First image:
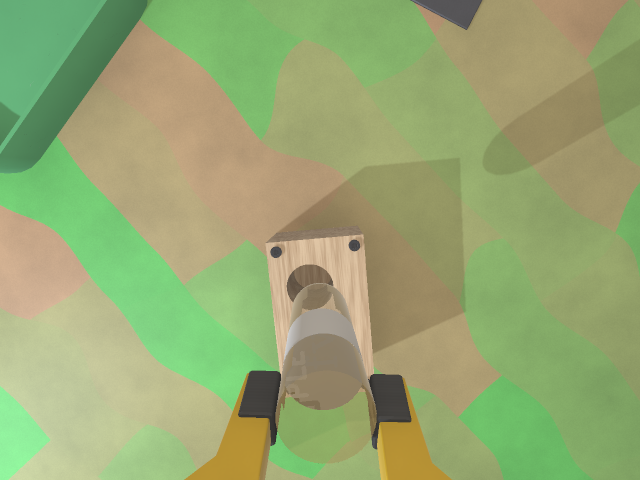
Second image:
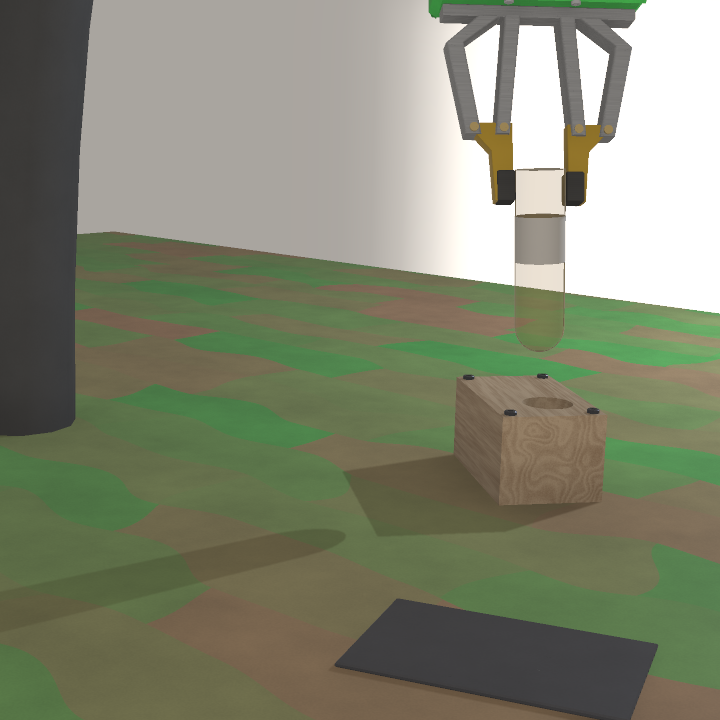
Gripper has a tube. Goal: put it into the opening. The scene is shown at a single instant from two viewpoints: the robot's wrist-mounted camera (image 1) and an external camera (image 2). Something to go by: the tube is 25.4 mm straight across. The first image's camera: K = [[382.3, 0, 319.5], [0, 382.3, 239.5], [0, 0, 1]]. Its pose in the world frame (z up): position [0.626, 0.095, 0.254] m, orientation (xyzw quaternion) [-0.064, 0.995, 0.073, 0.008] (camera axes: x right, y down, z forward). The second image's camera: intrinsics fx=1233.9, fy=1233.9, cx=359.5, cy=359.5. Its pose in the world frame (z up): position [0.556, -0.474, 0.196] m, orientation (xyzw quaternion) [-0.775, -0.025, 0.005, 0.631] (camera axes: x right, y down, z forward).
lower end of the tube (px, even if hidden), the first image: (319, 302)
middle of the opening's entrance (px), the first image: (310, 287)
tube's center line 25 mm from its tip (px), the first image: (320, 320)
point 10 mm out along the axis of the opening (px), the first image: (309, 292)
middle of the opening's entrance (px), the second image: (547, 403)
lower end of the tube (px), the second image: (539, 351)
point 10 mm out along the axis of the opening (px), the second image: (548, 384)
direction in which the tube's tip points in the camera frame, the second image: [0.02, 0.98, 0.20]
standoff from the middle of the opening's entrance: 27.4 mm
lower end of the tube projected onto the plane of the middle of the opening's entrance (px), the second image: (536, 403)
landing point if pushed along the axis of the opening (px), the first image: (320, 287)

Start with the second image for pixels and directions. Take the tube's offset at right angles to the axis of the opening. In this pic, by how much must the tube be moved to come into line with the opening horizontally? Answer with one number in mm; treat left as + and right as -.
-5.7 mm

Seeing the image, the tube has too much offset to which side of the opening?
The left

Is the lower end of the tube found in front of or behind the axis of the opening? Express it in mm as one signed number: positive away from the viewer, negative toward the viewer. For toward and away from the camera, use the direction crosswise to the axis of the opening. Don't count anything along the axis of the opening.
-1.3

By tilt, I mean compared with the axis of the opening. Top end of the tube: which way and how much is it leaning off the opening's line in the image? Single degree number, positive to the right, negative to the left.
-3°
